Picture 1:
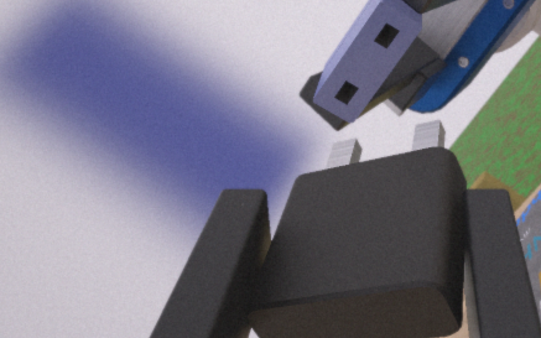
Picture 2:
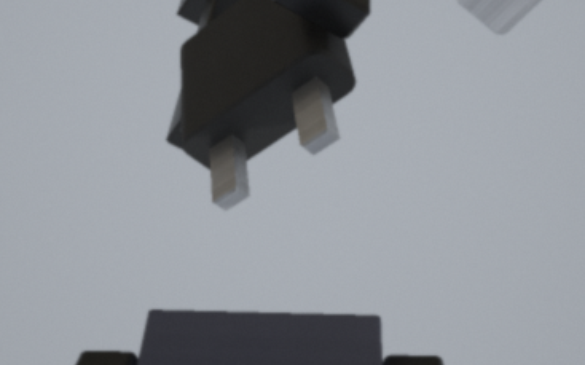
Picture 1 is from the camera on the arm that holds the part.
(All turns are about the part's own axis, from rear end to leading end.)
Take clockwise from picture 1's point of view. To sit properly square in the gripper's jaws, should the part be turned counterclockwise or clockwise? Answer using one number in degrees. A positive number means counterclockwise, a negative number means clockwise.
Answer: -20.2
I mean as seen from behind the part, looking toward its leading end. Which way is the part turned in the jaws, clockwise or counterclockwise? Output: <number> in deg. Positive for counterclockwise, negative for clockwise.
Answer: +20.2
